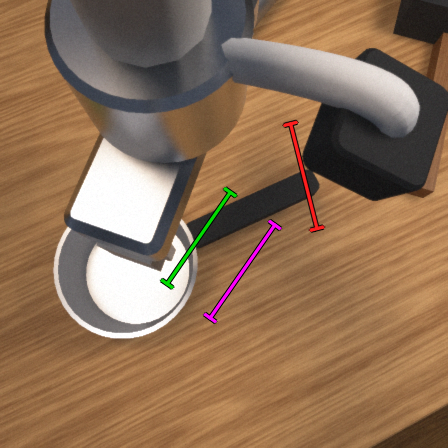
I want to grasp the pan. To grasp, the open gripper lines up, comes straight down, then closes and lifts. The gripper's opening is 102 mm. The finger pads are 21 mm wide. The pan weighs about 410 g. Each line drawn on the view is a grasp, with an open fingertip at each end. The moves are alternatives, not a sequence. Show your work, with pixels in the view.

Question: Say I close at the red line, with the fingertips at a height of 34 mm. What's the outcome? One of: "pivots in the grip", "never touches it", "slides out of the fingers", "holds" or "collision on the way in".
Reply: Open fingertips: [290, 123] and [317, 228]
Way in: clear.
The fingers overlap it by 16 mm from their tips.
Width at the pads: 24 mm
Once gripped, the pads press on it about 10° from head-on.
Weight: about 410 g
Center of mass: [143, 263], 160 mm horizontally from the middle of where it's gripped
That's more twist than the pads can resist.
Answer: pivots in the grip

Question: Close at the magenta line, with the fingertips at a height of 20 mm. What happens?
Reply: Open fingertips: [210, 318] and [274, 224]
Way in: a finger hits the pan at [282, 207].
Answer: A finger hits the pan on the way in.
